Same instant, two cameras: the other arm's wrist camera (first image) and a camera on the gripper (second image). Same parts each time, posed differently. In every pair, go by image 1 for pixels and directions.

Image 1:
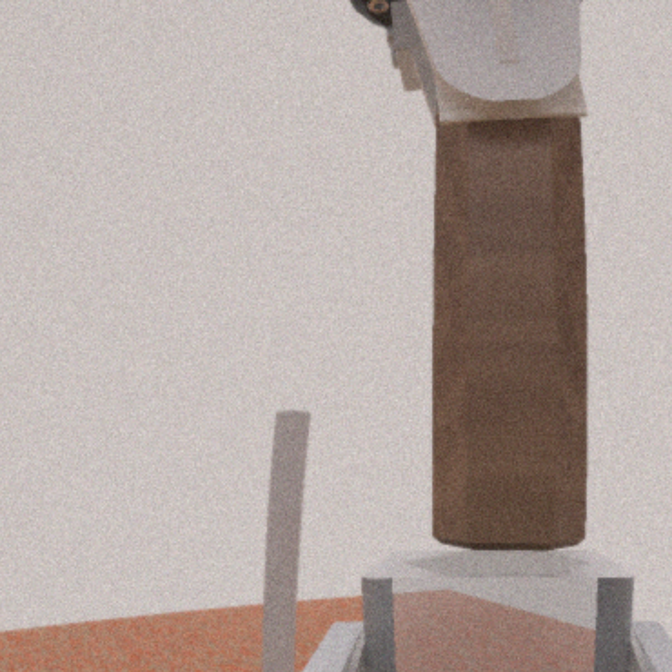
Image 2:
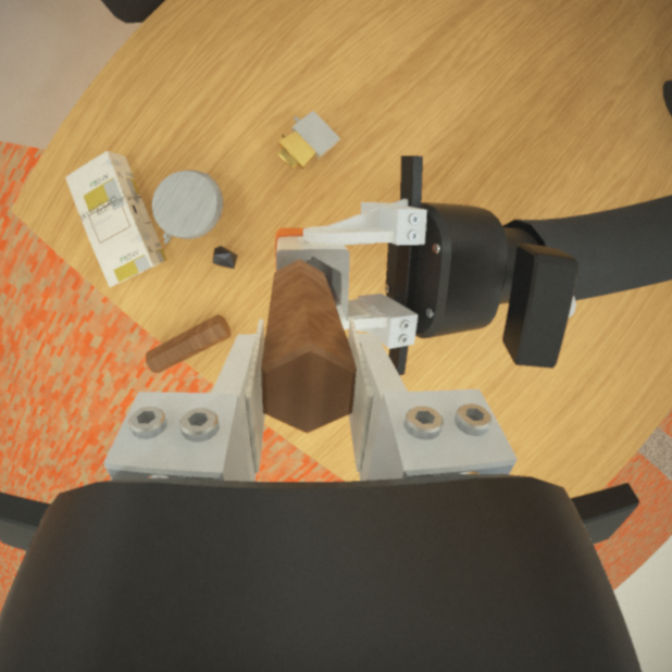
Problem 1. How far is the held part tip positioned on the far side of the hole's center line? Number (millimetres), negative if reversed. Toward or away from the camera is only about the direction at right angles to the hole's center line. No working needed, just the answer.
6.5

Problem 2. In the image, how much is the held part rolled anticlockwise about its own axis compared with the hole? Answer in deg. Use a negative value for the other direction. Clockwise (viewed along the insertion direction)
-2

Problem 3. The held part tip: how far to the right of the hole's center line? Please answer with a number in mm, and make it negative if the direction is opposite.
2.0

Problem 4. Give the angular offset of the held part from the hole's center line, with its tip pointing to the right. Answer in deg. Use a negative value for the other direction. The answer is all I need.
-1
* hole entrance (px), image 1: (496, 561)

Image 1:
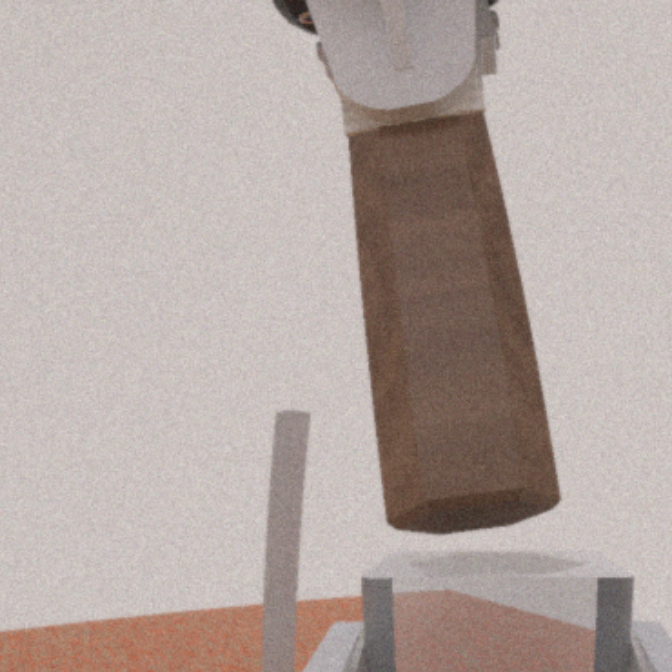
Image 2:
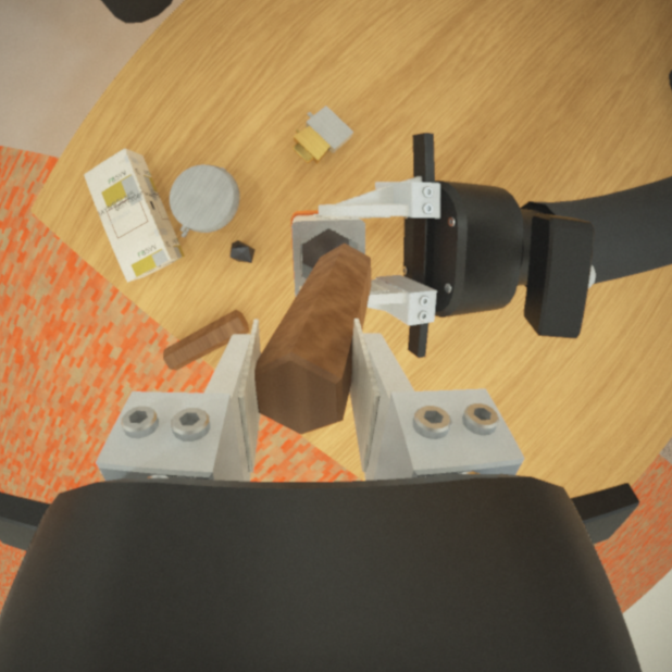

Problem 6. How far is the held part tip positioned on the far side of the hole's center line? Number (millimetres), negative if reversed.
-6.7

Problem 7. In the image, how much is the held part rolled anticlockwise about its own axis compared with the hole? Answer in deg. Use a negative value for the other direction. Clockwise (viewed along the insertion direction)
2

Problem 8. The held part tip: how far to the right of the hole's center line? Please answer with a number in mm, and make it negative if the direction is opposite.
-3.0

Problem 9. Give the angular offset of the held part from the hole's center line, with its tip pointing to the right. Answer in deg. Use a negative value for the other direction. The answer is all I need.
8
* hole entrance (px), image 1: (496, 561)

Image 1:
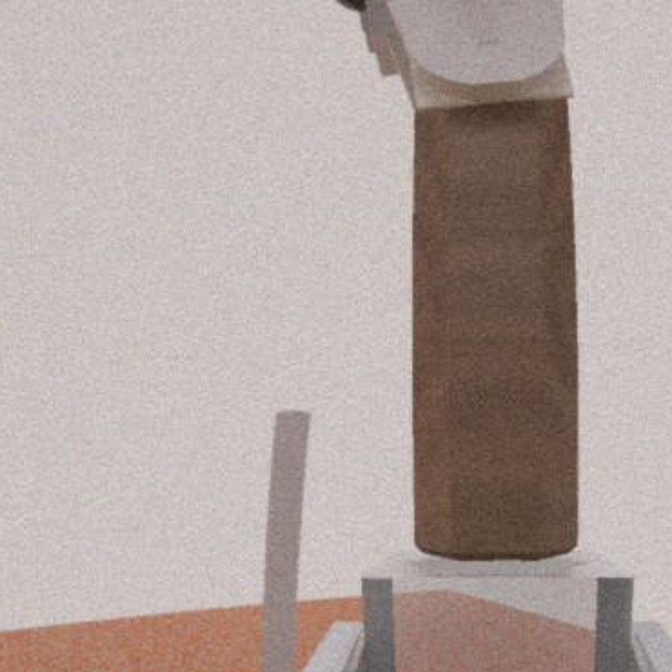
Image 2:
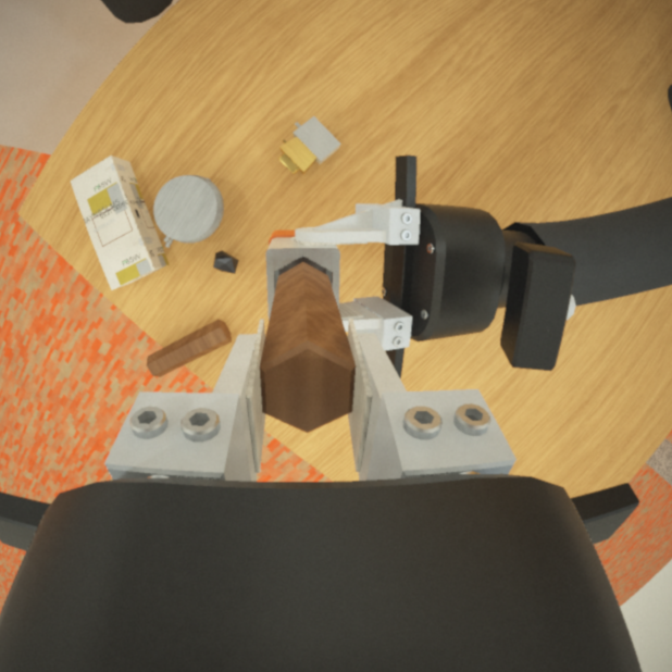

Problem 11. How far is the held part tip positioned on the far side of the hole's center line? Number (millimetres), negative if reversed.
0.0

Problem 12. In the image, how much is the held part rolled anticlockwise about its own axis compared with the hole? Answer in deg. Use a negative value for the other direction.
0

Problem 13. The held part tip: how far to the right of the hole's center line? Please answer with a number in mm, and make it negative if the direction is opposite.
0.0

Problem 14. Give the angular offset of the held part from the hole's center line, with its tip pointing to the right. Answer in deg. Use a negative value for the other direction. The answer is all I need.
0
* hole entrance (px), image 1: (496, 561)
